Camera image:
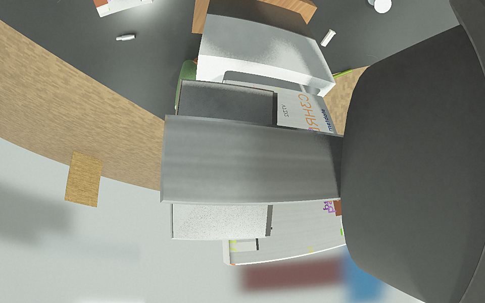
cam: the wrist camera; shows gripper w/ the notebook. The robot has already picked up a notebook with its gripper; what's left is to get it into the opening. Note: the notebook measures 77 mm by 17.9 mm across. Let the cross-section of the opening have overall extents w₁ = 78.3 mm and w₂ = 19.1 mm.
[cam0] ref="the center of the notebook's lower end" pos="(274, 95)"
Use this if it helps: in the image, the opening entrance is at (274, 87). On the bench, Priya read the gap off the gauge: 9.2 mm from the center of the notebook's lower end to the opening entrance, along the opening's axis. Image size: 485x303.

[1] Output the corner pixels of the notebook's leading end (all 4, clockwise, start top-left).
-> (224, 79), (323, 96), (313, 110), (220, 97)

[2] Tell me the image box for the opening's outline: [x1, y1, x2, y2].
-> [220, 69, 322, 102]

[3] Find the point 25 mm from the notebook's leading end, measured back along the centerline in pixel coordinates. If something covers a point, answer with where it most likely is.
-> (281, 122)

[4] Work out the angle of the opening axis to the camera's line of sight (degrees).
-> 49

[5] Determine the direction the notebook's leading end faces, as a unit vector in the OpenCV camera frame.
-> [-0.06, -0.87, 0.48]

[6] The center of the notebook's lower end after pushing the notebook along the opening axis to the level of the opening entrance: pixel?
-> (273, 86)

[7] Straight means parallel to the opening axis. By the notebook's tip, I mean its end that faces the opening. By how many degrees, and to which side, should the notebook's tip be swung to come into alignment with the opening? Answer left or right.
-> 3 degrees, right

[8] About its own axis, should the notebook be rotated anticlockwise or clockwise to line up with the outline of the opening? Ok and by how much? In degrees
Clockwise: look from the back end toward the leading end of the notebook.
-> 2° clockwise

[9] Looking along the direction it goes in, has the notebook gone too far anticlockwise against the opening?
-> Yes

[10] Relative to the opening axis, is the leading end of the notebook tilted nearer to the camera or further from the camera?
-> further

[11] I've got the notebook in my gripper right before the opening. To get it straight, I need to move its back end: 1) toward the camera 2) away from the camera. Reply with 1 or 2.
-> 2

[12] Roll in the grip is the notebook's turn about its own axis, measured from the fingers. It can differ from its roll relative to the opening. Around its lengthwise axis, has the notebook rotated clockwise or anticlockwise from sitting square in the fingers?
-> anticlockwise
